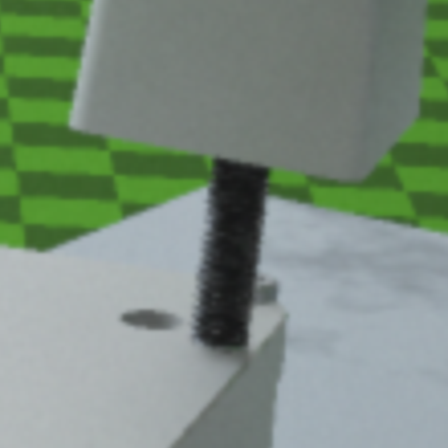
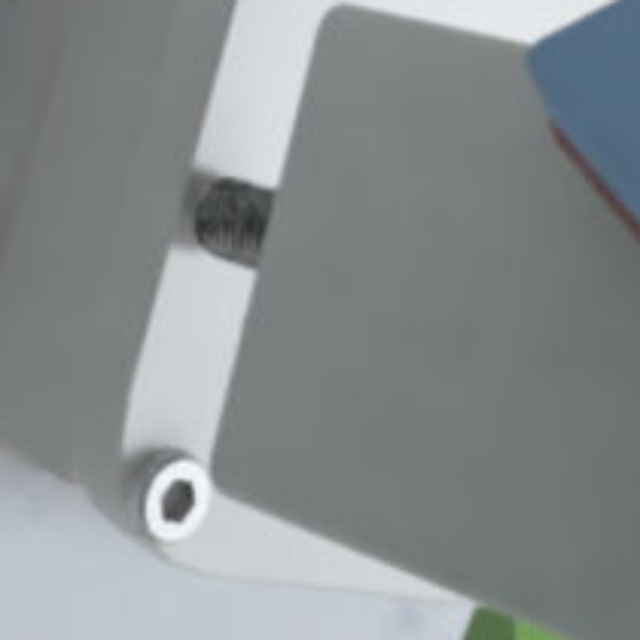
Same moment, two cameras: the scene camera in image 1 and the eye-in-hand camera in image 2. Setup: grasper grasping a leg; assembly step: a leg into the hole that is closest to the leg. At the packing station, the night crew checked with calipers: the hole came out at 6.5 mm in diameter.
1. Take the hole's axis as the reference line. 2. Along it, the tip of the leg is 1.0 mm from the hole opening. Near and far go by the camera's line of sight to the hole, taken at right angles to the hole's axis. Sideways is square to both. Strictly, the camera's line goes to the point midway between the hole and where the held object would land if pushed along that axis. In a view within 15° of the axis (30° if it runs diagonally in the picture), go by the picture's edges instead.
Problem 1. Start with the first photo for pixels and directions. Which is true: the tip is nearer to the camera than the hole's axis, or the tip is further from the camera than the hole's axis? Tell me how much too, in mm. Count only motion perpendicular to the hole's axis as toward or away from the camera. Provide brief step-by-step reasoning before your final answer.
The first photo: tip at (218, 341), hole at (152, 319)
The second photo: tip at (223, 216), hole at (275, 329)
Let g be the gap along the axis, d the offset away from the first photo's camera, and s the offset to the right in the first photo
s ≈ 6.6 mm
In the first photo it looks -1.6 mm out along the axis: 0.96 g + 0.29 d = -1.6
In the second photo it looks -5.9 mm across the axis (down is positive): 0.94 d + 0.35 s = -5.9
Solving: g = 1.0 mm, d = -8.7 mm
=> nearer, 8.7 mm
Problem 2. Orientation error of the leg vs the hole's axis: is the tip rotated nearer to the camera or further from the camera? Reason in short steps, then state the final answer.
Tip at (218, 341)
30 mm back along its center line: (258, 40)
If it were straight, that would be at (244, 36)
The difference has a component of 2.2 px nearer to the camera
At about 2.42 px/mm, that's 2.2 / 2.42 = 0.9 mm
Its back end leans asin(0.9 / 30) = 2° that way, so its tip points further from the camera
=> further
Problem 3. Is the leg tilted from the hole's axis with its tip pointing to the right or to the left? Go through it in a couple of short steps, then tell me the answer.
Tip at (218, 341)
30 mm back along its center line: (258, 40)
If it were straight, that would be at (244, 36)
The difference has a component of 14.4 px to the right
At about 10.65 px/mm, that's 14.4 / 10.65 = 1.4 mm
Its back end leans asin(1.4 / 30) = 3° that way, so its tip points to the left
=> left
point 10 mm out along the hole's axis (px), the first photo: (159, 221)
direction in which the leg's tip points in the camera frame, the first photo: [-0.11, 0.91, 0.41]
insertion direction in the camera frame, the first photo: [-0.06, 0.92, 0.38]
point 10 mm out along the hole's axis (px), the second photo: (369, 368)
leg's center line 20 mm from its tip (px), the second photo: (416, 276)
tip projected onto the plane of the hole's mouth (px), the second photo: (215, 213)
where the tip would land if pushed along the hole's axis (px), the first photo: (217, 351)
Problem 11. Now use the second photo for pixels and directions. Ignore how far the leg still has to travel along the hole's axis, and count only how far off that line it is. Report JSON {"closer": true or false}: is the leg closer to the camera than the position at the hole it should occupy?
{"closer": true}
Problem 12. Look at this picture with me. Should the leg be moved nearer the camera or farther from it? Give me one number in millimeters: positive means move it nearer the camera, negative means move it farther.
-9.0 mm
